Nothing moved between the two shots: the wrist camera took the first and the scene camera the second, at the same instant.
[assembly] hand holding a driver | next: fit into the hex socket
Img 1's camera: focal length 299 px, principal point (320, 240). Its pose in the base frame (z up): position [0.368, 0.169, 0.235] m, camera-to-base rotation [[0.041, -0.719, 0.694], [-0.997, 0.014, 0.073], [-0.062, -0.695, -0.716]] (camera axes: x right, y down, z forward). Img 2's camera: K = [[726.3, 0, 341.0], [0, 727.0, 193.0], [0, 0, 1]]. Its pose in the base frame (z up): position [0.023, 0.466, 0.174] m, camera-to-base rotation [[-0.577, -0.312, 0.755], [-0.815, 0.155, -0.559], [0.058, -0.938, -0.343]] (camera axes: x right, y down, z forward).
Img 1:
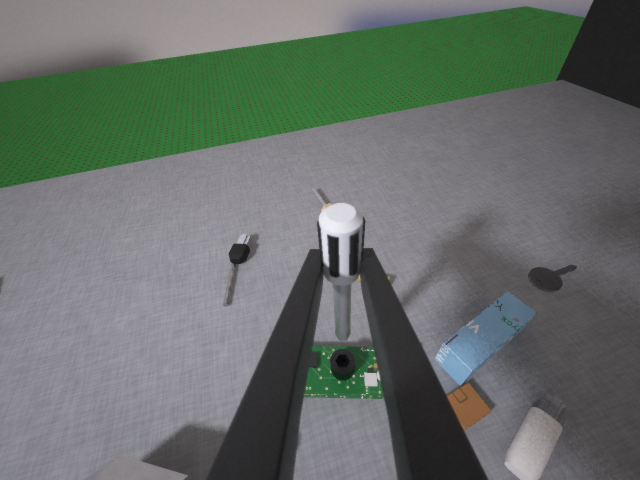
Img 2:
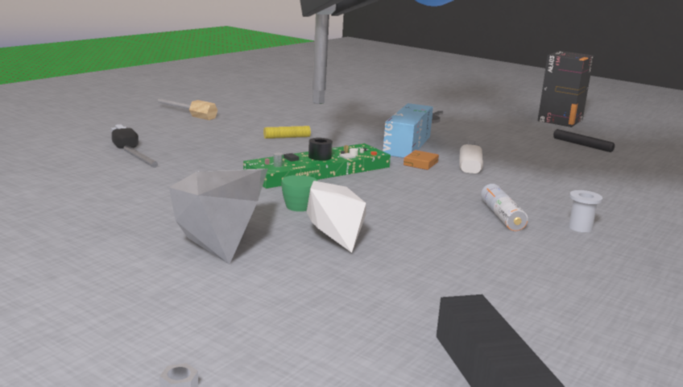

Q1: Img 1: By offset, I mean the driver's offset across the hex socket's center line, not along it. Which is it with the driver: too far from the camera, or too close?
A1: Too far from the camera, 6.1 mm.
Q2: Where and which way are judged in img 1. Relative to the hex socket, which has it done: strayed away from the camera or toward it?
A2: away
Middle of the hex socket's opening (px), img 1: (342, 360)
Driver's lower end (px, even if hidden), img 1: (342, 334)
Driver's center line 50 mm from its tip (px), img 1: (342, 290)
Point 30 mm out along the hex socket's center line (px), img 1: (342, 341)
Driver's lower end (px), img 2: (318, 102)
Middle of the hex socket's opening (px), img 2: (320, 140)
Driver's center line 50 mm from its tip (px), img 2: (321, 34)
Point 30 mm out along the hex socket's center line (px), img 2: (322, 101)
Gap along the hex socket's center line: 27.6 mm
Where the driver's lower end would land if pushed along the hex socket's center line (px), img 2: (316, 138)
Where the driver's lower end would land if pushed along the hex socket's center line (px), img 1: (343, 352)
